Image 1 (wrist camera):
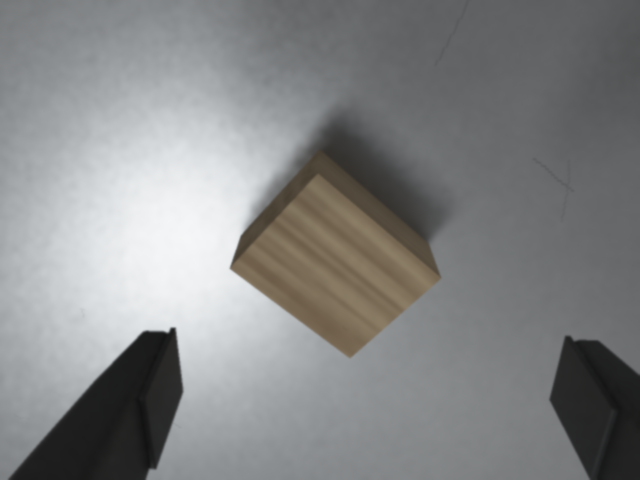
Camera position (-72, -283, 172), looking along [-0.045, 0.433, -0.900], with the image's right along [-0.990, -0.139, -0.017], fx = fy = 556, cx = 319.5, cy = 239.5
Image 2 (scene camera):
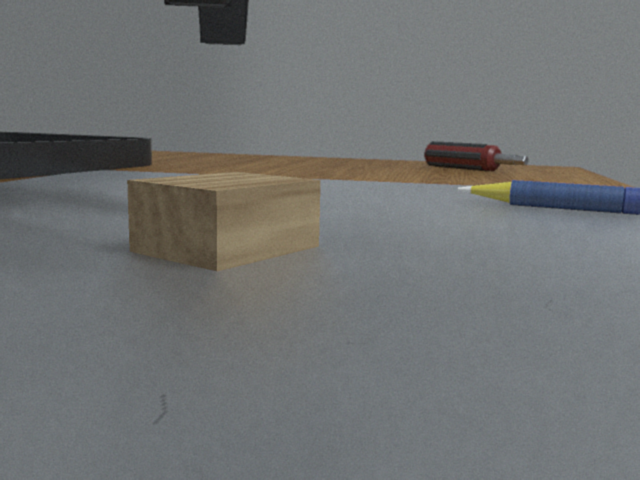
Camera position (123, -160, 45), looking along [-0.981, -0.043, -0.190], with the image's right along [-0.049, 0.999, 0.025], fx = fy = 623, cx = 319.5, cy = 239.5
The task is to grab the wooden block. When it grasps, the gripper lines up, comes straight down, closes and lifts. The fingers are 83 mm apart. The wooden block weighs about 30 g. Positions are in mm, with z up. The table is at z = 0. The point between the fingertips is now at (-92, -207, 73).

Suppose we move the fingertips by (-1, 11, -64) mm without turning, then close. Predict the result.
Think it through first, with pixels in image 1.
Open fingertips: (229, 265) and (478, 270)
Their height above the table: 9 mm
Way in: clear.
The fingers overlap it by 14 mm from their tips.
Width at the pads: 65 mm
Once gripped, the pads press on it head-on.
Weight: about 30 g
Center of mass: (335, 255), 5 mm horizontally from the middle of where it's gripped
The pads can hold that.
Answer: It's held firmly, and lifts cleanly.

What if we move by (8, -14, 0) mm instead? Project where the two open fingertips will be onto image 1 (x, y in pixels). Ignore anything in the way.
(144, 301) and (541, 310)

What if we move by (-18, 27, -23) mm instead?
(260, 391) and (557, 398)

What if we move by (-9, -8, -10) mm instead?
(229, 309) and (588, 317)
